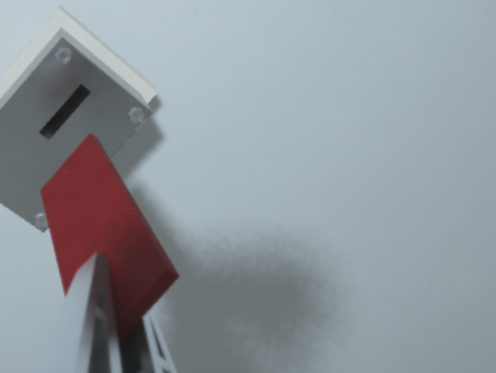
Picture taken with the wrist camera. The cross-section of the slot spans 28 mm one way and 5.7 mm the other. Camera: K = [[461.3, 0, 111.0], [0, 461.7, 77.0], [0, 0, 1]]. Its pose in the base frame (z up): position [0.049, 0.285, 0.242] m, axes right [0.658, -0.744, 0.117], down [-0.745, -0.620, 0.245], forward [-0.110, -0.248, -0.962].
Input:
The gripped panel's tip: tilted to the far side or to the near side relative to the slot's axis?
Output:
Near side
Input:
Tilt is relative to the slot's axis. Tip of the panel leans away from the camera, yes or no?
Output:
No
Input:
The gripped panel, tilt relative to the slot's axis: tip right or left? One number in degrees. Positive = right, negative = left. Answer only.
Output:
-8
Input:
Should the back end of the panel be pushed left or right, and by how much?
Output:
Left, 8°
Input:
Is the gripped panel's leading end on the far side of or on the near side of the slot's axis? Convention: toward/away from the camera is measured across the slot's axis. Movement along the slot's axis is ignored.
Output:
Far side
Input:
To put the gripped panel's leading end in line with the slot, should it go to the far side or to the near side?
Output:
Near side
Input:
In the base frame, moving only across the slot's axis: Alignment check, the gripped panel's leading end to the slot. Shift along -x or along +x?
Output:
+x
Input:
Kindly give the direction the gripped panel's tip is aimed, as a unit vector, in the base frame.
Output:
[-0.07, 0.13, -0.99]
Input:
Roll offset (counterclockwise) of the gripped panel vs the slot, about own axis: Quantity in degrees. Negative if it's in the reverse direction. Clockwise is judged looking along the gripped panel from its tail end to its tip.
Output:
-1
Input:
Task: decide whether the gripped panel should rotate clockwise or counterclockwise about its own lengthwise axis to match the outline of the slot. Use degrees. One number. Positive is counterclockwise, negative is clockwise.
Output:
1
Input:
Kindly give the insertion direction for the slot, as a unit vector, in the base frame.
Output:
[0.00, 0.00, -1.00]
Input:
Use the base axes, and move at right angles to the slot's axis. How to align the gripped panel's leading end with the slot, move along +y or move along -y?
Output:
+y
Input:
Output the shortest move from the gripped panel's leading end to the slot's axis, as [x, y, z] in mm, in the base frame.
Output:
[2.6, 2.9, 0.0]
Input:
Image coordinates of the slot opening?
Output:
[64, 112]
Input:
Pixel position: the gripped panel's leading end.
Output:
[68, 164]
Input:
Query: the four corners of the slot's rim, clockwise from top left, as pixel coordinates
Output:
[81, 83], [91, 92], [48, 140], [38, 132]
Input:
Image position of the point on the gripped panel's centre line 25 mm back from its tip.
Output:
[84, 202]
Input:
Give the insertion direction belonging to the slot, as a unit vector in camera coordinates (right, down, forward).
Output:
[-0.12, -0.25, 0.96]
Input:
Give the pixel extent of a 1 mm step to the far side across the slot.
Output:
2.2
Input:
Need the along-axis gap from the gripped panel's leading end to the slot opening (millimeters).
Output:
43.5
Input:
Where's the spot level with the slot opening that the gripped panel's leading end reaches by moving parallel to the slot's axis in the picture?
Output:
[66, 120]
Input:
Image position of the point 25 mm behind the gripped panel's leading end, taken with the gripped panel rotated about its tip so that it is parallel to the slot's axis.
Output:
[71, 201]
